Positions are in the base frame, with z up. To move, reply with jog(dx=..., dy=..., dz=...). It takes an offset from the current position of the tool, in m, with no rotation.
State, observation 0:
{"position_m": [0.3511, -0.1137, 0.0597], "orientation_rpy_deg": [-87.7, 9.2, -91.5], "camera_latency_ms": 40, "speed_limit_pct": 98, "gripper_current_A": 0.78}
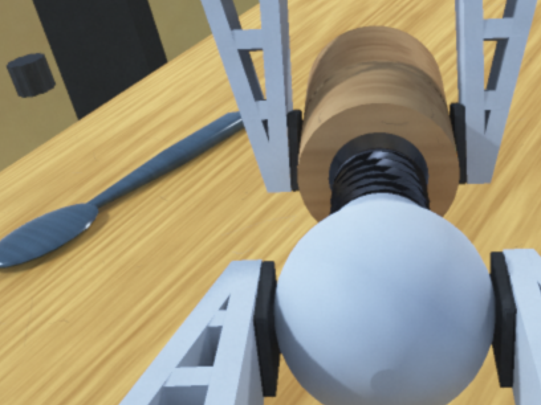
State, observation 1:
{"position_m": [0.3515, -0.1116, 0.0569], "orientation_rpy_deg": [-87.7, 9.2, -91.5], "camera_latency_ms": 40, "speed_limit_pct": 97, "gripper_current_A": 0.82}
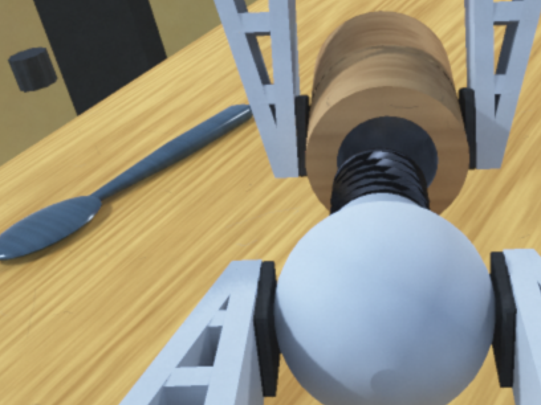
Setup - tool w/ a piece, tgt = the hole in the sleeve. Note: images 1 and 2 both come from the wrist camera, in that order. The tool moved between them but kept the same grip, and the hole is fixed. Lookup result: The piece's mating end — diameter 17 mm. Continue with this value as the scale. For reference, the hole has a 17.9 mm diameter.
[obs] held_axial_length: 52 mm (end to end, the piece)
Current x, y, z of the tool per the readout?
[0.3515, -0.1116, 0.0569]

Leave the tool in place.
jog(dx=0.0000, dy=0.0000, dz=0.0000)

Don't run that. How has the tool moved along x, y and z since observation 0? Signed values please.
[0.0004, 0.0021, -0.0028]
